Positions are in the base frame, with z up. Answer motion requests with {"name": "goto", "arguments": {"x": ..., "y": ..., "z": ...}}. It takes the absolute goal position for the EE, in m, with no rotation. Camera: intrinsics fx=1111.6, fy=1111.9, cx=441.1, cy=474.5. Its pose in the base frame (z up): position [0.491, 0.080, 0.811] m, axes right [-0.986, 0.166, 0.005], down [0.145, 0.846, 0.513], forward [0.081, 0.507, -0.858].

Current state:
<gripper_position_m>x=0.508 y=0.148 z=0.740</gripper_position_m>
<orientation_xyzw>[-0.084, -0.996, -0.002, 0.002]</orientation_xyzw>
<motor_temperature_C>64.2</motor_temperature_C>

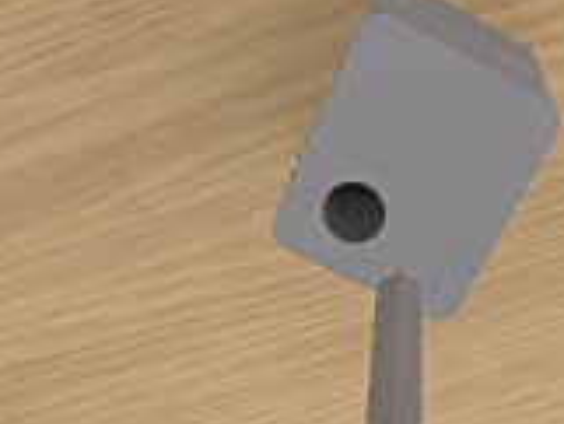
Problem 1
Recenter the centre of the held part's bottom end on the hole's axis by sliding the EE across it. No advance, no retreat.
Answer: {"name": "goto", "arguments": {"x": 0.515, "y": 0.139, "z": 0.740}}

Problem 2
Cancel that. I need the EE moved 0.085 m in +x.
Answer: {"name": "goto", "arguments": {"x": 0.593, "y": 0.148, "z": 0.740}}
